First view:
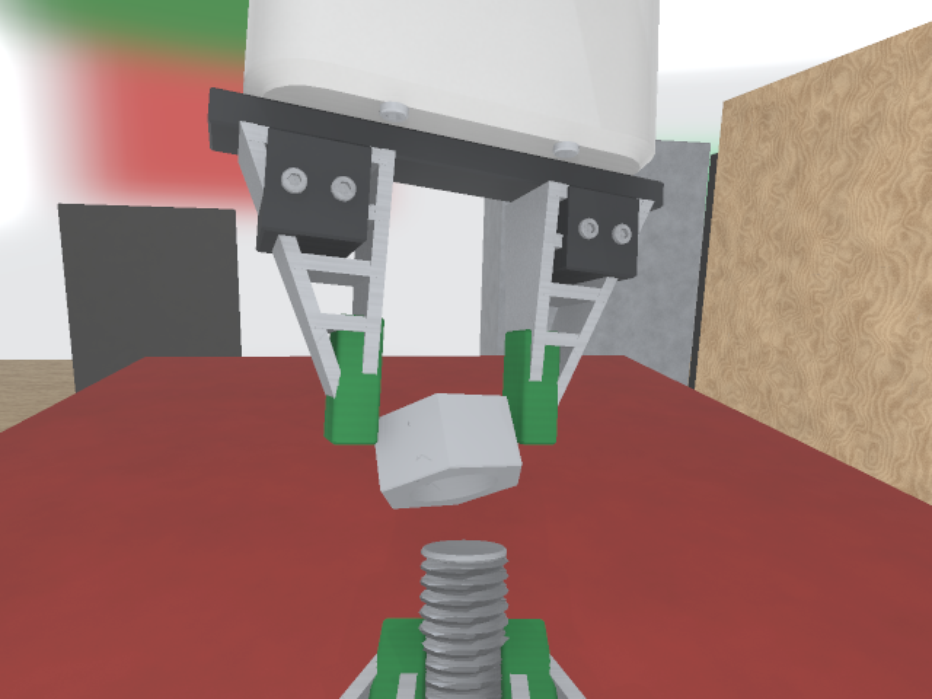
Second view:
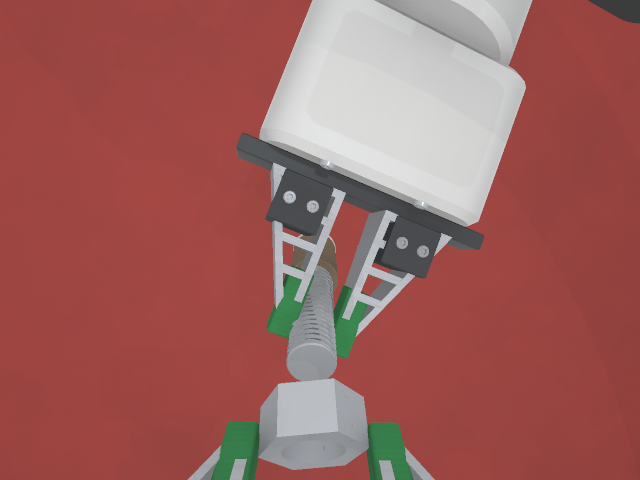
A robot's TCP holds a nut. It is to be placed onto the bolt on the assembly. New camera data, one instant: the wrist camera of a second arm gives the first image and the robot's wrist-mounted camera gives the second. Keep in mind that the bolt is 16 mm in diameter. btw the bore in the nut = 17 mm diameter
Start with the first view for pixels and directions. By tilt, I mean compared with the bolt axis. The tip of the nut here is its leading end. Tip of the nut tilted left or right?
Right
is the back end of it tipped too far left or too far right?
left
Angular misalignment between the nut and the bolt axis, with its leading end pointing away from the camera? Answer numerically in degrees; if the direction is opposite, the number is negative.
-19
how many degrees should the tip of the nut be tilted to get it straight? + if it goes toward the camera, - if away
-19°
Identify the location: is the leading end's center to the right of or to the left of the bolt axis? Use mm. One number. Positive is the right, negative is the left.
-2.0
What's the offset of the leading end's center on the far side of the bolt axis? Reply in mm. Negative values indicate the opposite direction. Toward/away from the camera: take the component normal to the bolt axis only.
4.2
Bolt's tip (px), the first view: (464, 547)
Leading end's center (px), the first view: (453, 488)
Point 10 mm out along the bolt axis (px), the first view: (464, 489)
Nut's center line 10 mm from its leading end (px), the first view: (445, 438)
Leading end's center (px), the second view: (311, 400)
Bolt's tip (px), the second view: (311, 364)
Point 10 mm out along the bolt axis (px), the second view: (311, 388)
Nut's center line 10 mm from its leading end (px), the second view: (313, 437)
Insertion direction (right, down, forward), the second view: [0.00, -0.39, 0.92]
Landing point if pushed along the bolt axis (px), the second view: (312, 376)
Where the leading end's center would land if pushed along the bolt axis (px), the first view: (453, 542)
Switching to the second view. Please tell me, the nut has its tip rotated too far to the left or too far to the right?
Too far to the left.
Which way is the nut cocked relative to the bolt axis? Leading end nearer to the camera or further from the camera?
Nearer
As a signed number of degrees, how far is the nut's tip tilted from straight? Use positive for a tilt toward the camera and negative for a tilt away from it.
+21°
